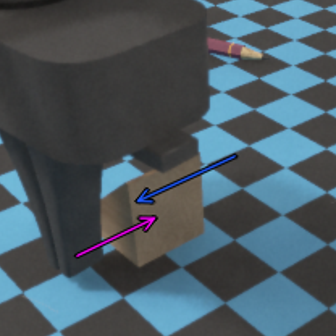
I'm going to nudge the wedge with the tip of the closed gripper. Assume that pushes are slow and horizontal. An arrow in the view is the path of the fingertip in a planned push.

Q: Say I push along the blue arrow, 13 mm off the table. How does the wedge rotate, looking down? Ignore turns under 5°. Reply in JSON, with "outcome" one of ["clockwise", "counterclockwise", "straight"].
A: {"outcome": "counterclockwise"}
